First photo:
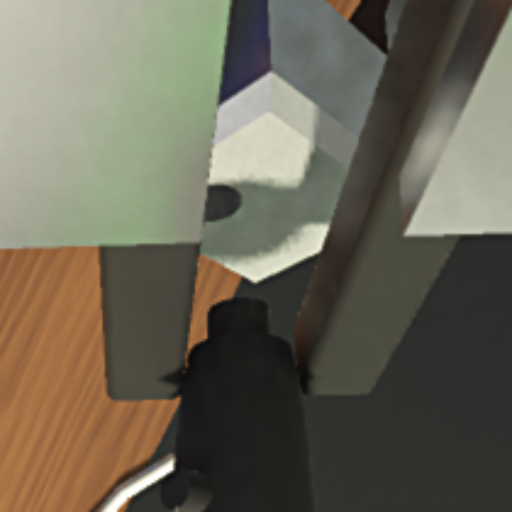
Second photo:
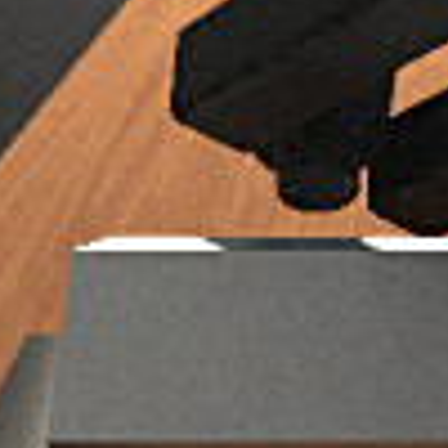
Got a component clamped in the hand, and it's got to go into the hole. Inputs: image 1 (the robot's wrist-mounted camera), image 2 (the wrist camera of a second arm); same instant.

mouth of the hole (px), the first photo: (209, 203)
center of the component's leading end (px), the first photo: (238, 309)
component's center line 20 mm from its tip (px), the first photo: (242, 477)
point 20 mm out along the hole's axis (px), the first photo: (215, 365)
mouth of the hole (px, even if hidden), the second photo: (366, 324)
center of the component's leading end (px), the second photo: (318, 191)
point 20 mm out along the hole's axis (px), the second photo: (367, 115)
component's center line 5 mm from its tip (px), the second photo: (317, 143)
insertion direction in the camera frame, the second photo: [0.00, 0.80, -0.61]
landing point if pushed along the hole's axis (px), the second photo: (315, 322)
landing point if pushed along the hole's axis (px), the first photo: (234, 215)
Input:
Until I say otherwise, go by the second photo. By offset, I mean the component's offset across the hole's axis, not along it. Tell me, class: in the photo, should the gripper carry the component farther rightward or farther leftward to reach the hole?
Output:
It should carry it farther rightward.
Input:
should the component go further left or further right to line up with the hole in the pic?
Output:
further right
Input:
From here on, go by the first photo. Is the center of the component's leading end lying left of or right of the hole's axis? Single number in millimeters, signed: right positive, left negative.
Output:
2.9
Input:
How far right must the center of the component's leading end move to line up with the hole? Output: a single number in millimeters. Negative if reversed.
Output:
-2.9
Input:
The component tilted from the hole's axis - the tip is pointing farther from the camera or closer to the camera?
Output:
closer
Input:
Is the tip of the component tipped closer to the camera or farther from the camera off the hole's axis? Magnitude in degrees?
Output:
closer, 4.1 degrees
